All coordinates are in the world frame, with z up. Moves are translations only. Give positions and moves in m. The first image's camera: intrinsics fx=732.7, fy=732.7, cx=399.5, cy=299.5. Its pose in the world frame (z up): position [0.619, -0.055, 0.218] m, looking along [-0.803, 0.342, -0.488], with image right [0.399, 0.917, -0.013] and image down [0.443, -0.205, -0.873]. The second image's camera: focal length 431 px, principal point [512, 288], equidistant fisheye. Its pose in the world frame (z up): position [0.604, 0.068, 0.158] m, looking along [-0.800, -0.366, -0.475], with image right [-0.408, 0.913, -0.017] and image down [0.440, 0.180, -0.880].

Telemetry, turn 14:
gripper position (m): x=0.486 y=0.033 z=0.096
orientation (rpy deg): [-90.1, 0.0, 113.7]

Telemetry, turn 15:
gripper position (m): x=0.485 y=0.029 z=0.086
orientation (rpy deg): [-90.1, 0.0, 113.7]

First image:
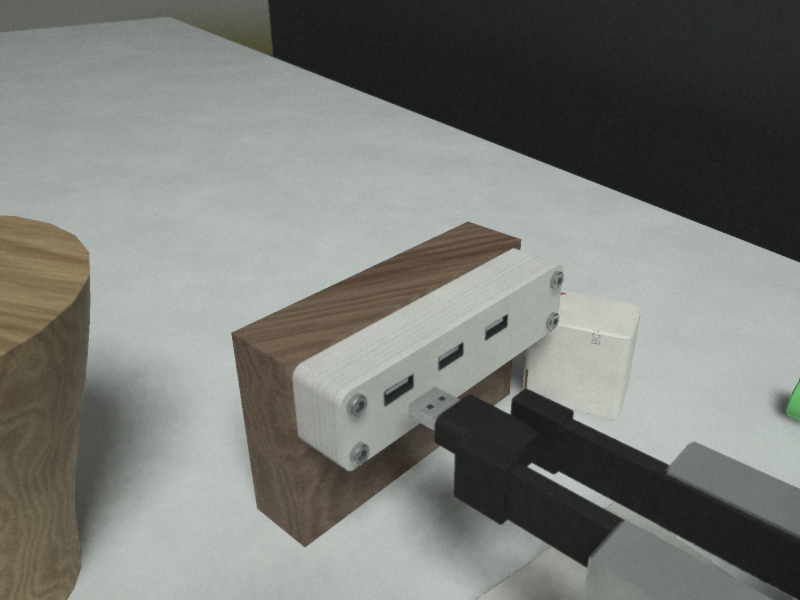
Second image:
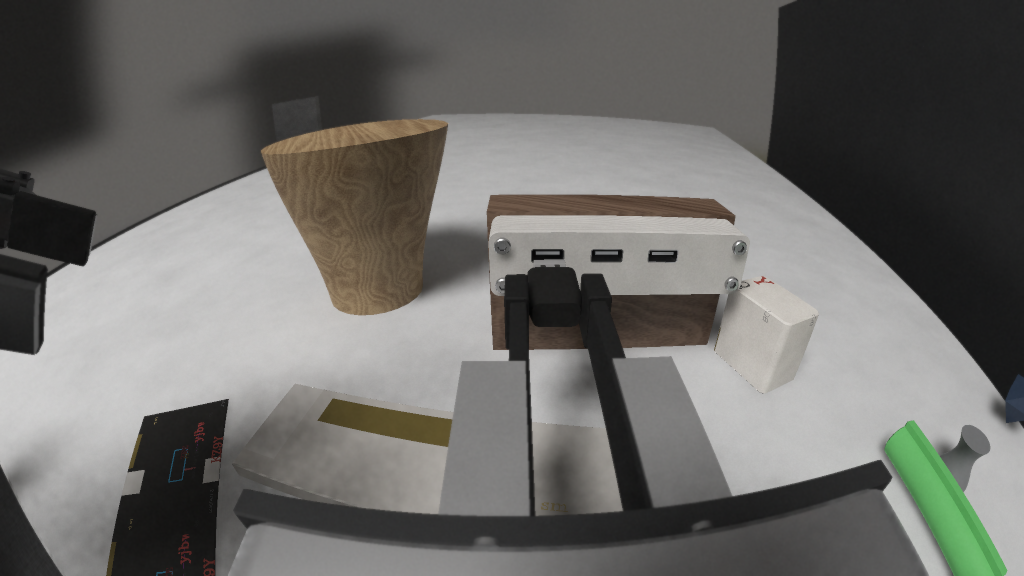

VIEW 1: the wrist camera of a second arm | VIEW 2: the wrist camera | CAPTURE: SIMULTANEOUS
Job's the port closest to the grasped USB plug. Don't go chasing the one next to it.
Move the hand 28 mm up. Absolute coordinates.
x=0.485 y=0.029 z=0.114
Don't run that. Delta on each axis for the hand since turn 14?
x=-0.001 y=-0.004 z=-0.010
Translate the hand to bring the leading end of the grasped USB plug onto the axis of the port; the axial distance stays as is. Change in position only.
x=0.000 y=0.000 z=0.000
